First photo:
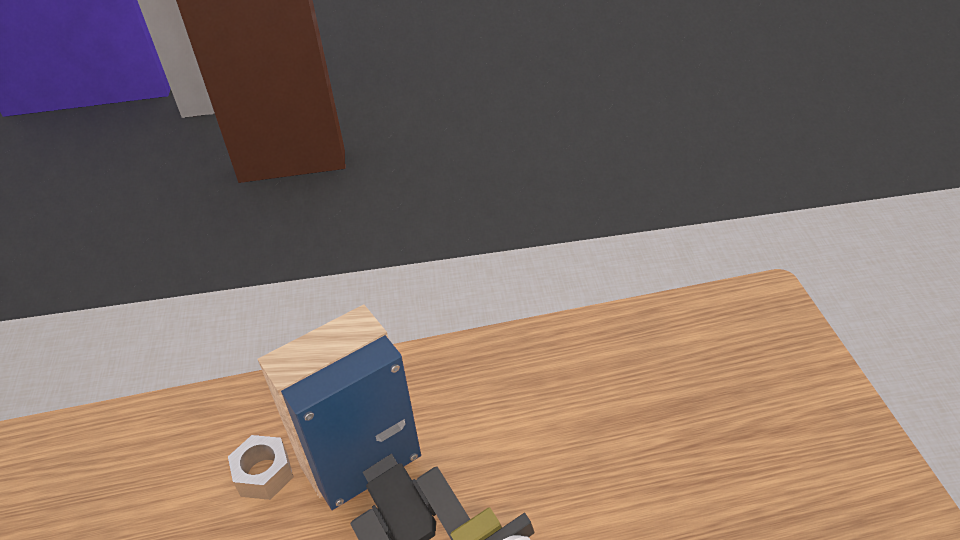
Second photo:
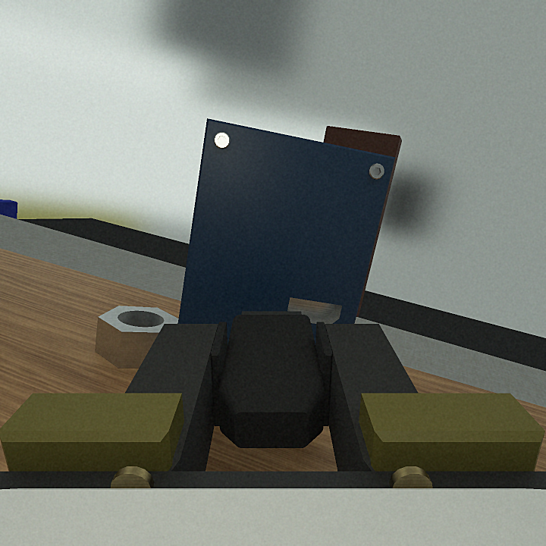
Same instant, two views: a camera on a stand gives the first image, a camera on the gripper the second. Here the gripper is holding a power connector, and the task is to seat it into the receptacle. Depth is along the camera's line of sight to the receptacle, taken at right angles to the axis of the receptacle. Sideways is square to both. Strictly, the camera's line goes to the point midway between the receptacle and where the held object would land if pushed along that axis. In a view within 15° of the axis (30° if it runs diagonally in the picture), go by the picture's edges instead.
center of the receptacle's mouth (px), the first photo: (391, 431)
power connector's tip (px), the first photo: (378, 465)
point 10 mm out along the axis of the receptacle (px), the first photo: (400, 444)
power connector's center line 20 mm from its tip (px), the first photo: (395, 495)
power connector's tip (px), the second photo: (271, 322)
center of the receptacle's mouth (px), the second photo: (313, 312)
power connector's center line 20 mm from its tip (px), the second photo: (271, 355)
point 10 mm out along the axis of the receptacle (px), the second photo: (319, 322)
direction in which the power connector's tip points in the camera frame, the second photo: [0.00, -0.33, 0.94]
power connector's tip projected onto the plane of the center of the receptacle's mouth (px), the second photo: (268, 307)
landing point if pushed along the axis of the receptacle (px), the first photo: (366, 447)

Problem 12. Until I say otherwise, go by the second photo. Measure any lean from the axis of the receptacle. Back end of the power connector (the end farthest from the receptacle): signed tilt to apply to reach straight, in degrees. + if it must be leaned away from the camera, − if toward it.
-3°

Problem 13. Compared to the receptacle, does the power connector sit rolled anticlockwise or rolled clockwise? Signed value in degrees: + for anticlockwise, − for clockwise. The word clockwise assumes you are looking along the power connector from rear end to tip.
11

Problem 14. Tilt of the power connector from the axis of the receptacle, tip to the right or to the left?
right

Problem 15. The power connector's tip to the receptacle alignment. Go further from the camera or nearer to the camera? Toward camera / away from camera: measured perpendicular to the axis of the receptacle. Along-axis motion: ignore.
further

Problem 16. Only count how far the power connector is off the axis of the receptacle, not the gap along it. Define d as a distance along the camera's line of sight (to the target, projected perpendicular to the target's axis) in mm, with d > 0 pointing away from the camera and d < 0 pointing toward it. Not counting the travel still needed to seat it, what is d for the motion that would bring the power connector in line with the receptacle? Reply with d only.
8
